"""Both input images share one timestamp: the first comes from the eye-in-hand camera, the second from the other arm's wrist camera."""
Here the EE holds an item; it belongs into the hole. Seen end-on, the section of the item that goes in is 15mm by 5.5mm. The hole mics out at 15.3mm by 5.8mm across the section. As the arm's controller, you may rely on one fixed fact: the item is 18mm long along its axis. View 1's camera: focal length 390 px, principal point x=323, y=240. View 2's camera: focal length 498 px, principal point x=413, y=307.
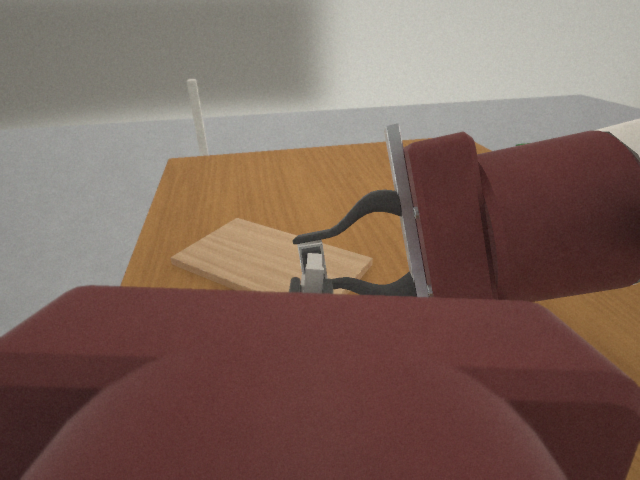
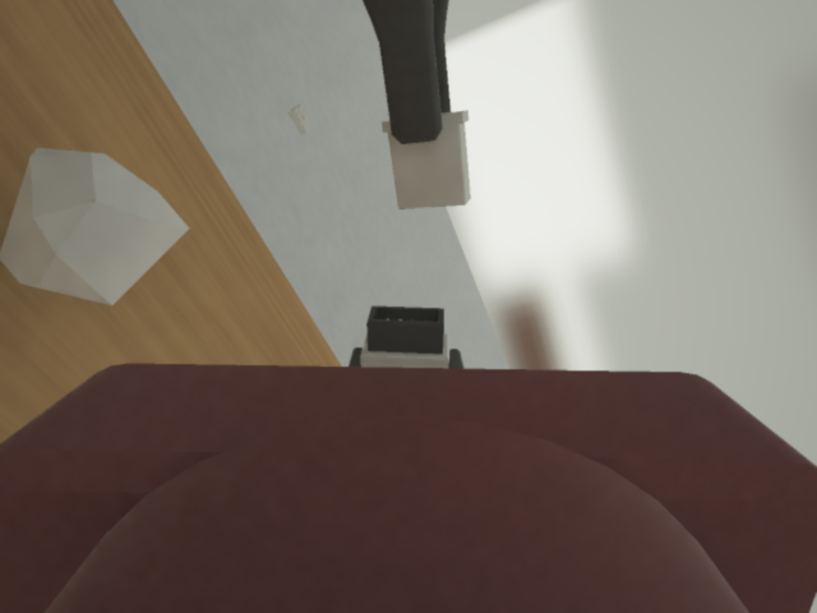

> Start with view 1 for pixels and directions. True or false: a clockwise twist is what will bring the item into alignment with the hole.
False
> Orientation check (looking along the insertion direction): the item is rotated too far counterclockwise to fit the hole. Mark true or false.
False
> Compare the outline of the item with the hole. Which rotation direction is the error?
Clockwise
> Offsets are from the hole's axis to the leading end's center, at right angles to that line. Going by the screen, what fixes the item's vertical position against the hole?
Bring it lower
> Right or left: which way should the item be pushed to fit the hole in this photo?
It should be pushed to the right.
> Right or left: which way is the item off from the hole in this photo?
It's off to the left.
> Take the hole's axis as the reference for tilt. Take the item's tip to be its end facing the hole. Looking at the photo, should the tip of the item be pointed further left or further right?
It should be pointed further left.
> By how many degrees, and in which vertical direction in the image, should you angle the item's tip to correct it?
9° down
